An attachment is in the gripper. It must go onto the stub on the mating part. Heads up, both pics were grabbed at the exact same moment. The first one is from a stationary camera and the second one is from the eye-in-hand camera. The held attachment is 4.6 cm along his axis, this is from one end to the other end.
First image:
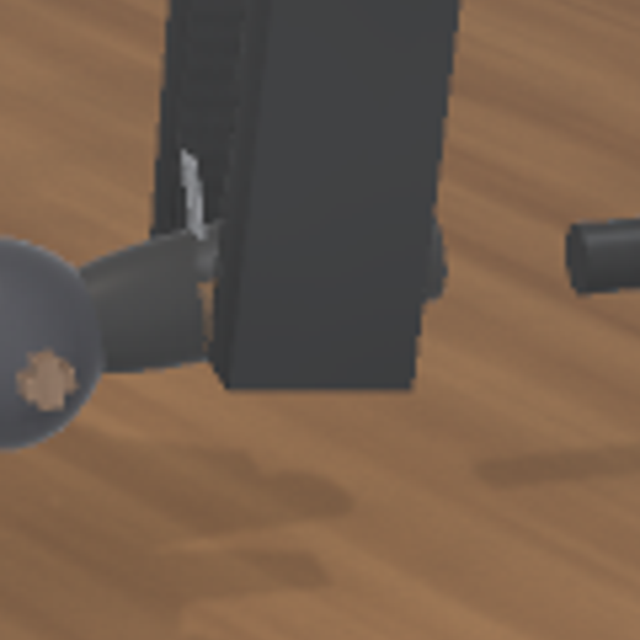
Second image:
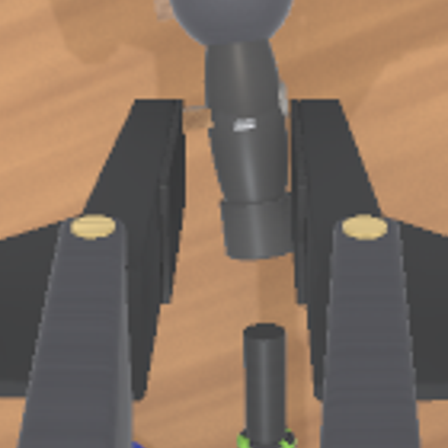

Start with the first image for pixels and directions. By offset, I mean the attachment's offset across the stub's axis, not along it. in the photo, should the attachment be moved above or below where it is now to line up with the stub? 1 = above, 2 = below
2
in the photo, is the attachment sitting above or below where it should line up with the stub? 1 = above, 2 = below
1
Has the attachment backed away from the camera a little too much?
No
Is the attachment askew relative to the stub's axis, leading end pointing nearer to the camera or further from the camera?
further
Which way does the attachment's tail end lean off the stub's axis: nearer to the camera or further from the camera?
nearer
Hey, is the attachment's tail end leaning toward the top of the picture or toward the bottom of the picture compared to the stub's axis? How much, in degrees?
8° down
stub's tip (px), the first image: (576, 259)
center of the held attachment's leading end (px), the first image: (423, 241)
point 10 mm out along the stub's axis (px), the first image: (469, 269)
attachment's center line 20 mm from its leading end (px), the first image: (207, 292)
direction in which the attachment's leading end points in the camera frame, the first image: [0.85, -0.23, 0.47]
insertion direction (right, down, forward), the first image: [0.90, -0.09, 0.43]
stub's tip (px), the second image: (264, 331)
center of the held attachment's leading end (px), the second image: (262, 251)
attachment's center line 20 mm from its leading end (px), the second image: (246, 117)
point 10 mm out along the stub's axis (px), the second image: (263, 271)
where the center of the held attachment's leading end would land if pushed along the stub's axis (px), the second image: (263, 339)
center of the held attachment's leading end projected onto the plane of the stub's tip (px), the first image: (578, 227)
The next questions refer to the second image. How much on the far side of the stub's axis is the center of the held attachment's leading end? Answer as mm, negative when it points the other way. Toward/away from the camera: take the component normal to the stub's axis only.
-3.1
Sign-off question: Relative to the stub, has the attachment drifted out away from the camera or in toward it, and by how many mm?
In toward the camera, 3.1 mm
